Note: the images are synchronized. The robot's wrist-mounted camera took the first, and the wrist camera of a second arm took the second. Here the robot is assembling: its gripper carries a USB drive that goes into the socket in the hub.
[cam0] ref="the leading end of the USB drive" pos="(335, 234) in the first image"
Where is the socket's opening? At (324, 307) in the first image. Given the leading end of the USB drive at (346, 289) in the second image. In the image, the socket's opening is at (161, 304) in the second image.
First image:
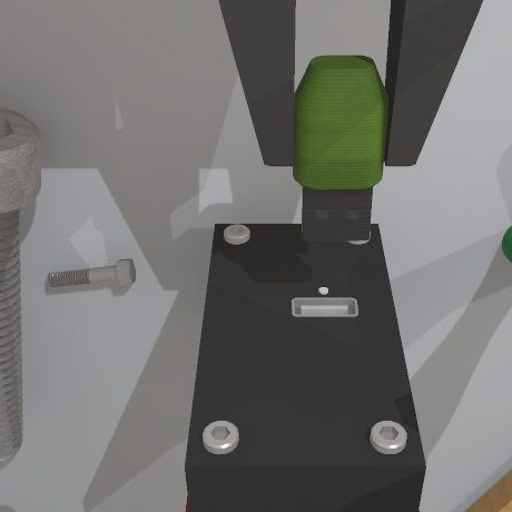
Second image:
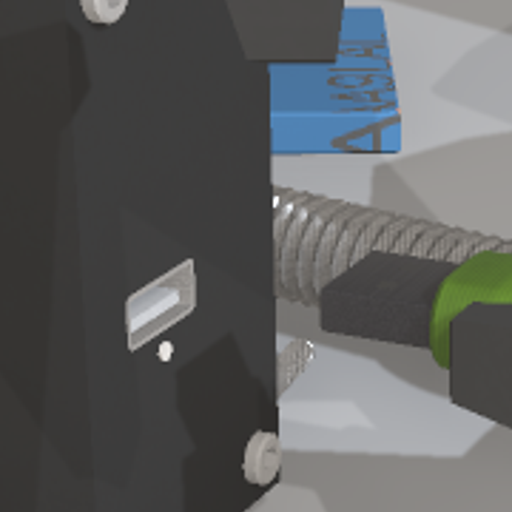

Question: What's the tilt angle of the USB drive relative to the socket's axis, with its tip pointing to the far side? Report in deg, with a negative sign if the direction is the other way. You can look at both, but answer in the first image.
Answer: 0
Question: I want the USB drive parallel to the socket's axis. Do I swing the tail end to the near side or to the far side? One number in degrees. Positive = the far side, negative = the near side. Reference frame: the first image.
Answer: 0
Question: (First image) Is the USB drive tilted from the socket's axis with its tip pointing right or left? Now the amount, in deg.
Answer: 1° right
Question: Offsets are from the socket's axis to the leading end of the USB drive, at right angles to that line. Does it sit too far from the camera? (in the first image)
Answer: No.
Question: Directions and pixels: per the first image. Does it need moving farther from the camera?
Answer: Yes.
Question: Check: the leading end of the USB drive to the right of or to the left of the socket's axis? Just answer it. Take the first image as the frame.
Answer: Right
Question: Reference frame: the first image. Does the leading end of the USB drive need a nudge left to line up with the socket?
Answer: Yes
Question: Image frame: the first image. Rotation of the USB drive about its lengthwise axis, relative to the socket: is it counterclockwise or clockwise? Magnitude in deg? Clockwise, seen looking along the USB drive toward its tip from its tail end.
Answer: 0°
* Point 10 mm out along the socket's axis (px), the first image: (326, 267)
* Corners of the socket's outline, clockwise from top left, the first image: (294, 299), (354, 299), (355, 314), (294, 314)
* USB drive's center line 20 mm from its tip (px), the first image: (339, 134)
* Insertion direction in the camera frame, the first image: [0.00, 0.81, 0.58]
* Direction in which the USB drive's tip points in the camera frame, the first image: [0.01, 0.81, 0.58]
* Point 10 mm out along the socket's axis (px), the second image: (248, 319)
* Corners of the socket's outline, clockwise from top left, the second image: (128, 302), (190, 263), (192, 305), (131, 346)
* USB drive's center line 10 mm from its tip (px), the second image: (440, 304)
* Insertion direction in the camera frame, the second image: [-0.93, -0.16, 0.34]
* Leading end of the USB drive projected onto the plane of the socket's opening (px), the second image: (155, 257)
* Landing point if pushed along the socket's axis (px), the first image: (330, 324)
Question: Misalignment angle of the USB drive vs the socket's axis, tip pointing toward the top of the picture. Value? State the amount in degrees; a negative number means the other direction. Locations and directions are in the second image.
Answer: 0
